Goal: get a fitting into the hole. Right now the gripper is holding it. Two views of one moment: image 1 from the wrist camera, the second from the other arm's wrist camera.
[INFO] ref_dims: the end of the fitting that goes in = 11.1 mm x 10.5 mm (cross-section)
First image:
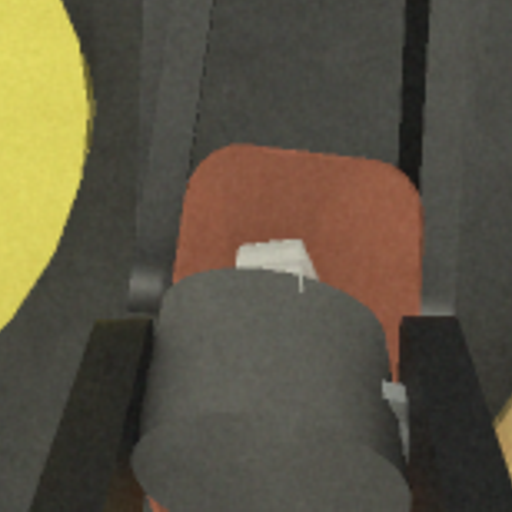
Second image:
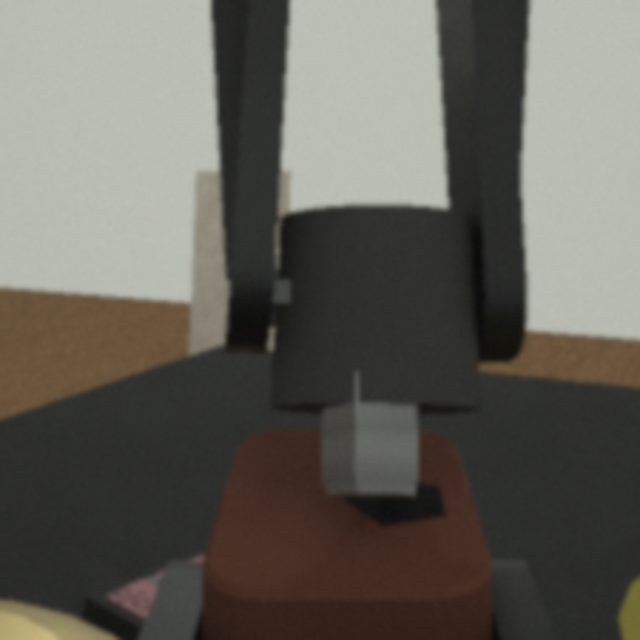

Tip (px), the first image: (274, 277)
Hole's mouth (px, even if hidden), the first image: (244, 317)
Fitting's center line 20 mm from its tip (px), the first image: (273, 398)
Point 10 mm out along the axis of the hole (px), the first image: (248, 326)
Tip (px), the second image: (374, 494)
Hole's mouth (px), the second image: (398, 500)
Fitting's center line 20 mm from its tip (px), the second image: (374, 302)
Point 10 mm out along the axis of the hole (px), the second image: (397, 407)
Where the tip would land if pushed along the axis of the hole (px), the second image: (374, 519)
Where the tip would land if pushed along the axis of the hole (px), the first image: (273, 275)
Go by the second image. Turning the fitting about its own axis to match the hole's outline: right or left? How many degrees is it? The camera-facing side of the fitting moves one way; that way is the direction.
4° right
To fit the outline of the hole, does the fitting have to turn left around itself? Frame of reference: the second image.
No
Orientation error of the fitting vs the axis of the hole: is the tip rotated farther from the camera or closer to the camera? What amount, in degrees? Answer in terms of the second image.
27° closer
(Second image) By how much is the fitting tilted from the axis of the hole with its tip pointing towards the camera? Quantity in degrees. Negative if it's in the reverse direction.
27
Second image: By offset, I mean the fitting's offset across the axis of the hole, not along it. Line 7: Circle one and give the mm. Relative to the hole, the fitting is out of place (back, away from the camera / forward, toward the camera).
Forward, toward the camera, 4.5 mm
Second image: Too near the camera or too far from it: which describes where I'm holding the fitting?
Too near the camera.
